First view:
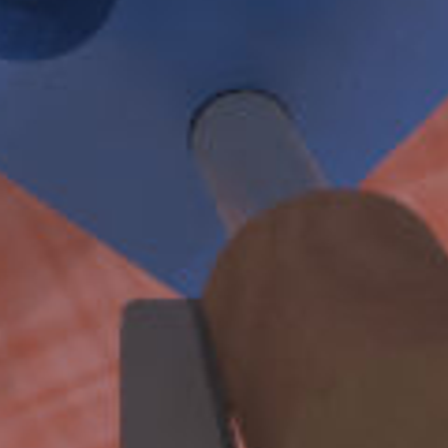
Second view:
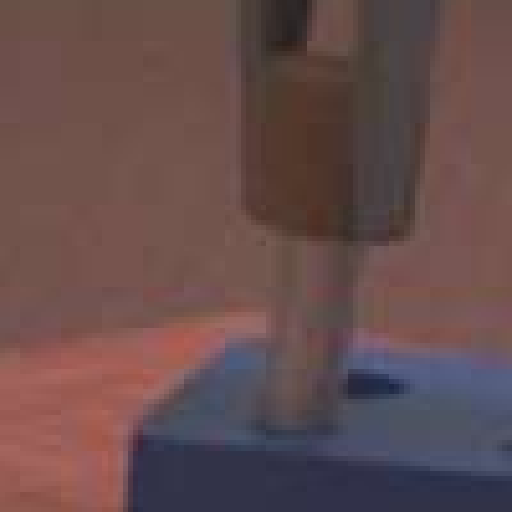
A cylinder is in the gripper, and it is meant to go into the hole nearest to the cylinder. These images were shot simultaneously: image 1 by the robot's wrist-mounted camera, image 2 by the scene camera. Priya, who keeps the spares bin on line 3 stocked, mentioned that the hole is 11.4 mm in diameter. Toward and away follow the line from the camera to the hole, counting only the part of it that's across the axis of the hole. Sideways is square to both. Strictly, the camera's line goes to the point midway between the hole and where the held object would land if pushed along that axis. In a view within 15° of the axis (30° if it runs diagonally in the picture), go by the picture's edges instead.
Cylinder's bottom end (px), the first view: (240, 136)
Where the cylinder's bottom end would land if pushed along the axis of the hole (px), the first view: (239, 134)
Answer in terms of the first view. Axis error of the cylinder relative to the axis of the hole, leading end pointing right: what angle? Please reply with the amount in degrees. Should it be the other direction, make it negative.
-4
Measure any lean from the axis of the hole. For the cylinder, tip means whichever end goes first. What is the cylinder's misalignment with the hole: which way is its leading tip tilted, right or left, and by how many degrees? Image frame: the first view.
Left, 4 degrees
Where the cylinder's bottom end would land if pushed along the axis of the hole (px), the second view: (297, 426)
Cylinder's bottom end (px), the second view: (297, 422)
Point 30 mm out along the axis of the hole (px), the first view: (312, 327)
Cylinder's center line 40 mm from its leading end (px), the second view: (341, 120)
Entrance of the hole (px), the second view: (297, 426)
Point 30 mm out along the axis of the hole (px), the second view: (317, 197)
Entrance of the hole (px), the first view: (240, 134)
